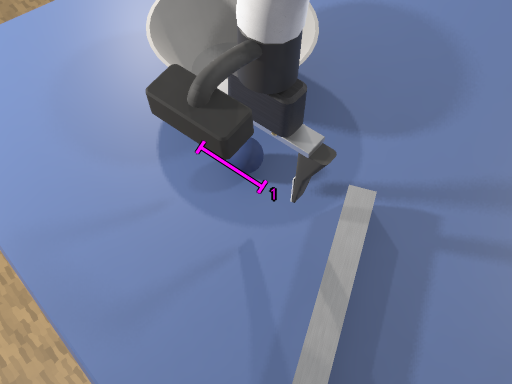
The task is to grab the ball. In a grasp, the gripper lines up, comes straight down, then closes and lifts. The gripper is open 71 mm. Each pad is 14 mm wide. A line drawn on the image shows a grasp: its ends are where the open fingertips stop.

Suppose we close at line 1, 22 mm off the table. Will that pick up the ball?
No
